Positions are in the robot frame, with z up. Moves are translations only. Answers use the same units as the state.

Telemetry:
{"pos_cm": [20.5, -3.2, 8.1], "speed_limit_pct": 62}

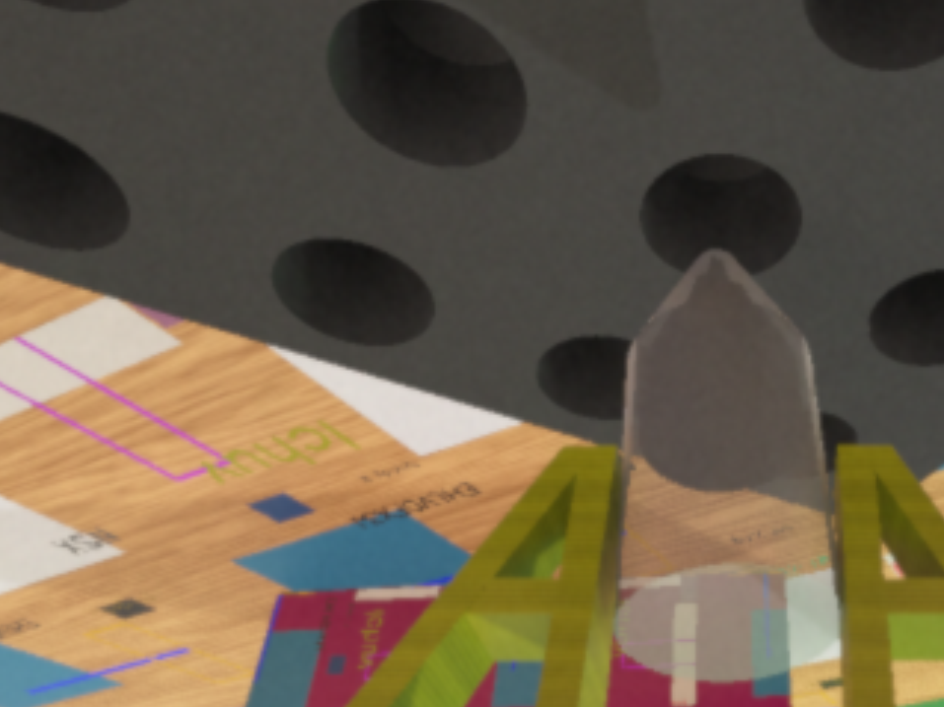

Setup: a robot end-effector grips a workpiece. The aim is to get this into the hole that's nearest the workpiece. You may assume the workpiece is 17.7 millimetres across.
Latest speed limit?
62%
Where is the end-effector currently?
[20.5, -3.2, 8.1]
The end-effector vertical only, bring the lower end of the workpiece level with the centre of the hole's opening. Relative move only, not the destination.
[0.0, 0.0, -1.4]
